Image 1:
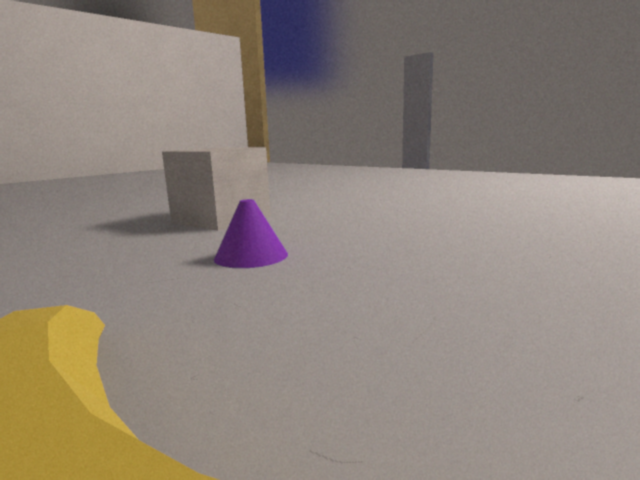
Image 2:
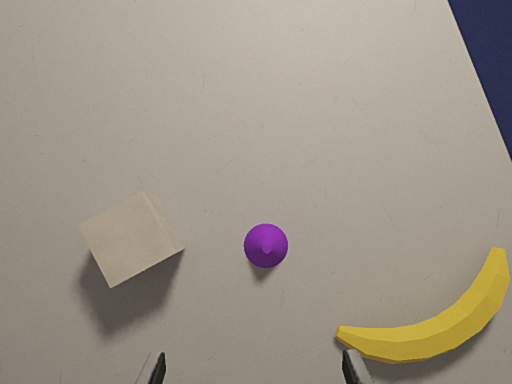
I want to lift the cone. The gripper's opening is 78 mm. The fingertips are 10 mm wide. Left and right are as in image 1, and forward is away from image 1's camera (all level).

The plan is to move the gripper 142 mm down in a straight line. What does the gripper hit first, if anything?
Nothing
